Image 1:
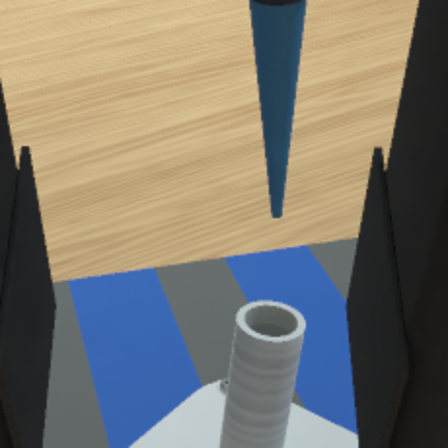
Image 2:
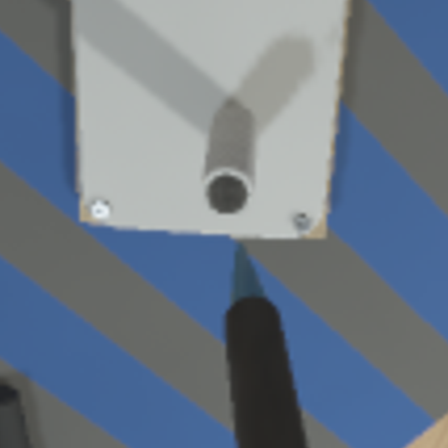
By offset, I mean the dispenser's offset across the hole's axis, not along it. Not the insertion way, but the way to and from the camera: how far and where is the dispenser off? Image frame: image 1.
4.6 mm too far from the camera
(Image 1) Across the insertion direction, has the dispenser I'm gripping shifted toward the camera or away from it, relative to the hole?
It has shifted away from the camera.
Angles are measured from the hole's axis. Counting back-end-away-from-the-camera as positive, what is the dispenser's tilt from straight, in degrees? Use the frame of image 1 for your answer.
-2.6 degrees
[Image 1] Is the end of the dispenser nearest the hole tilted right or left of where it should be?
right
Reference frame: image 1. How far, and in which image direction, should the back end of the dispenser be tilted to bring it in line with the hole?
7.1° to the right
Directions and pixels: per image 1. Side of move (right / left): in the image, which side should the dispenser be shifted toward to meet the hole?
Right
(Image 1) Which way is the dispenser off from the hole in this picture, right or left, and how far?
Left, 1.7 mm
